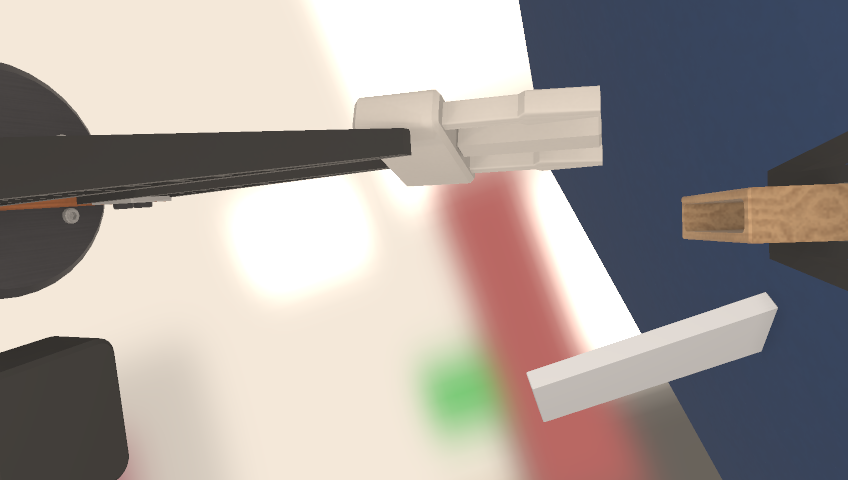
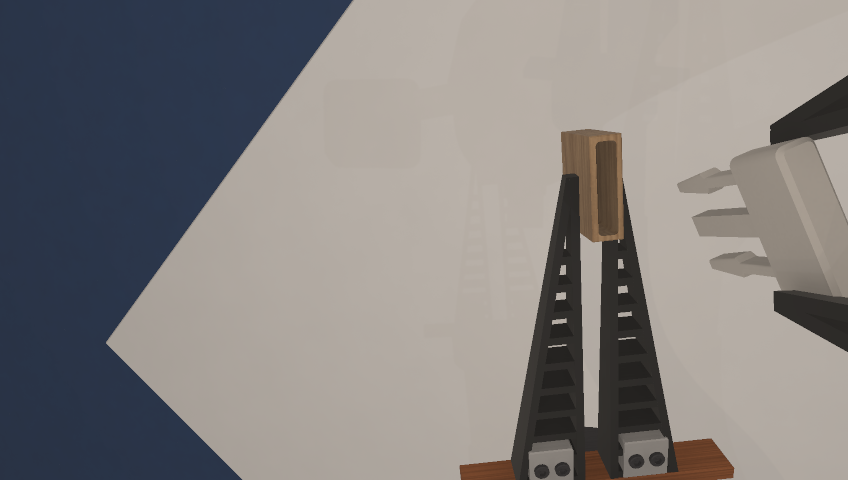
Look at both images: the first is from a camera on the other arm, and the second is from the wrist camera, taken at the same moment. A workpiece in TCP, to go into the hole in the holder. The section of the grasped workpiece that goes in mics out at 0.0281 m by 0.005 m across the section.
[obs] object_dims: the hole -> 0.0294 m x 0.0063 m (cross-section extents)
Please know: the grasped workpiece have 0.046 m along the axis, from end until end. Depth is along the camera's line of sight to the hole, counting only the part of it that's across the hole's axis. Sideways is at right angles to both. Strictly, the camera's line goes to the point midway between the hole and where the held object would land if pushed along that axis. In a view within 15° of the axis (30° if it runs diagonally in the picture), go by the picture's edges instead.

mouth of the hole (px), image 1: (710, 216)
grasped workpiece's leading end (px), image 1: (601, 129)
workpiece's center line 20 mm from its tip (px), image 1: (499, 137)
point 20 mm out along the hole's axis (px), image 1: (610, 220)
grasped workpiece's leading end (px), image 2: (703, 223)
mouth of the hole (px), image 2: (607, 189)
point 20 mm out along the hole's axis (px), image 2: (632, 199)
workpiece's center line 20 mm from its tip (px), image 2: (746, 222)
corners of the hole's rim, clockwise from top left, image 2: (595, 142), (616, 139), (618, 234), (598, 236)
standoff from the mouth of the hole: 23.0 mm
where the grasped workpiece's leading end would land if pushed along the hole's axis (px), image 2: (665, 208)
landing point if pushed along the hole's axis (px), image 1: (725, 122)
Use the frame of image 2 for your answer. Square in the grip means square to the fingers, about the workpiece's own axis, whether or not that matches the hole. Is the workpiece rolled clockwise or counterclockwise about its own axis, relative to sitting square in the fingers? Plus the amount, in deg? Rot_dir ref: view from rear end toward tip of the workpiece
21° counterclockwise
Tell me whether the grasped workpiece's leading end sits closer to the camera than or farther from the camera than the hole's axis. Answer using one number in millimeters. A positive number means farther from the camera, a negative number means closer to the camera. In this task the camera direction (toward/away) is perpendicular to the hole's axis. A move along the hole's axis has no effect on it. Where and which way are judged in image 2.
19.5
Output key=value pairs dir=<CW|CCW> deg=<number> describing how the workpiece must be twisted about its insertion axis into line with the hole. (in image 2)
dir=CW deg=17
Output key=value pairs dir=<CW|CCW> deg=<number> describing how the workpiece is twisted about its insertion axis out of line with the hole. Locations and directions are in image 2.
dir=CCW deg=17
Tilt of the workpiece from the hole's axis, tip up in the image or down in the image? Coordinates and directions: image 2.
down
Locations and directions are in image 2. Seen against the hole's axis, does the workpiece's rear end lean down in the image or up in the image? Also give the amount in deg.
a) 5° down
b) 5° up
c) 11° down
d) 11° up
d
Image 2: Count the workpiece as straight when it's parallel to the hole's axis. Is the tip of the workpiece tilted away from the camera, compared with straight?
Yes
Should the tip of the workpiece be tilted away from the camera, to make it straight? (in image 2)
No
